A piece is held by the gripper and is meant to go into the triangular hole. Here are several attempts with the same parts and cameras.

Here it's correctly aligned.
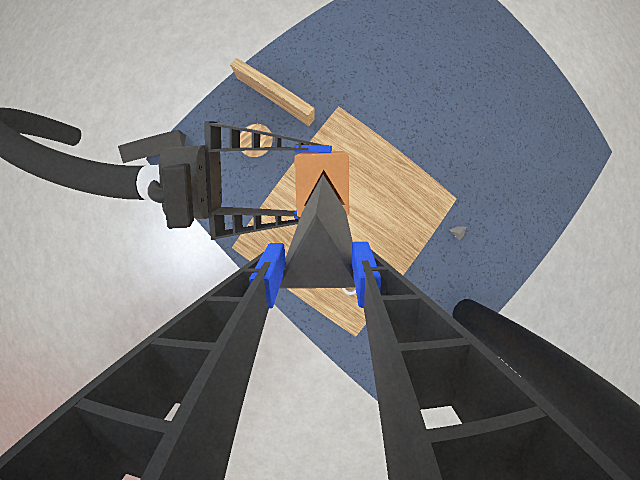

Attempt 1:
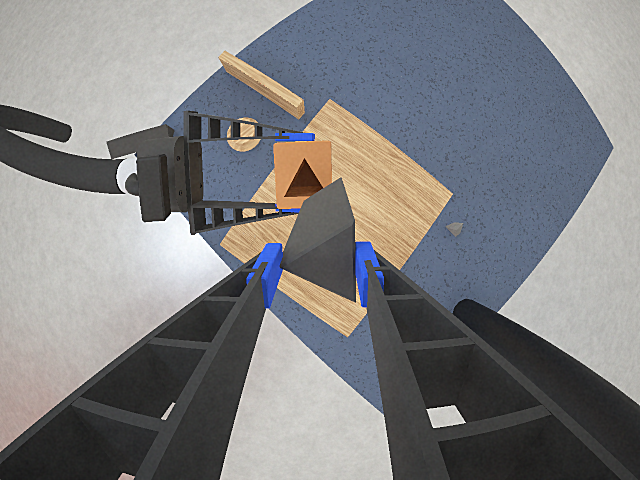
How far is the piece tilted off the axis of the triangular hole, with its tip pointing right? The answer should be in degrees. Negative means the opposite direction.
0.0

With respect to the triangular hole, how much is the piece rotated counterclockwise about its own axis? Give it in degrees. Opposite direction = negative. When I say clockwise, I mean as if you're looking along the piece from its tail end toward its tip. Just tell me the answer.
-28.5
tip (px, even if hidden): (329, 199)
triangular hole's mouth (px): (305, 183)

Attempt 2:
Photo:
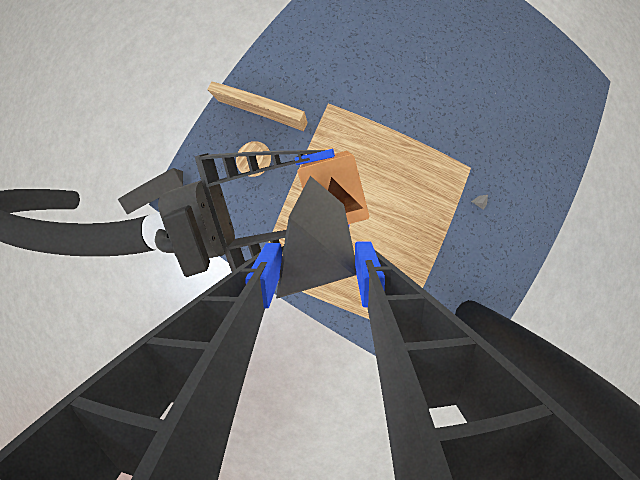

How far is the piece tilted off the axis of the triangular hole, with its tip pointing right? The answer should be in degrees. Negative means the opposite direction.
+0.5

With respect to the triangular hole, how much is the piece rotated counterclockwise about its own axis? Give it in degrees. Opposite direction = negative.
+3.2
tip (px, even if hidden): (318, 199)
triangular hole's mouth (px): (338, 201)

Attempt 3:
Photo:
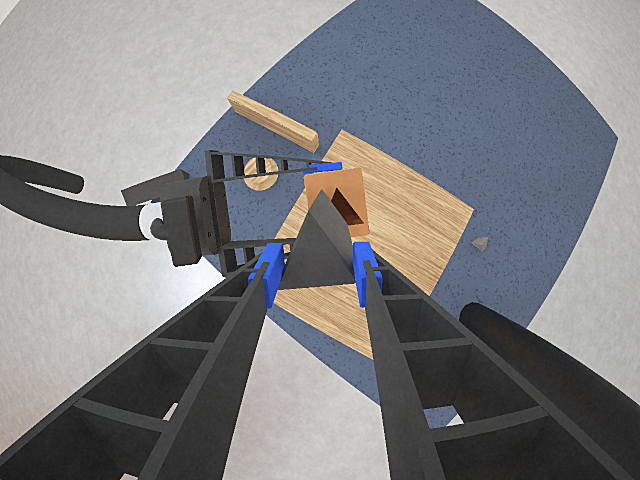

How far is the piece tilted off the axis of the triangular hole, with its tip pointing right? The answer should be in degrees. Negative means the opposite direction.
-0.2

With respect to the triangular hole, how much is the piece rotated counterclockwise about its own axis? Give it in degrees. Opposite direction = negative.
-2.1
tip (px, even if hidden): (324, 213)
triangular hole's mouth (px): (340, 213)

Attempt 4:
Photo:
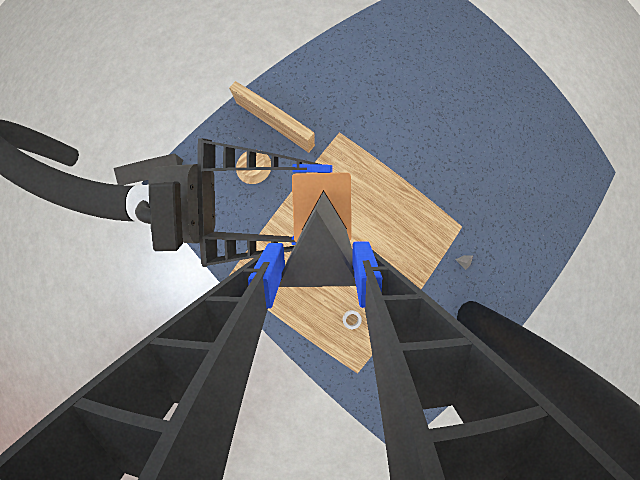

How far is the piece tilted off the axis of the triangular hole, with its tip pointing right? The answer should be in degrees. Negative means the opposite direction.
0.0

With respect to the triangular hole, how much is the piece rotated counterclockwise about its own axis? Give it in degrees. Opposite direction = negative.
0.0
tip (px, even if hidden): (324, 216)
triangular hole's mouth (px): (324, 216)
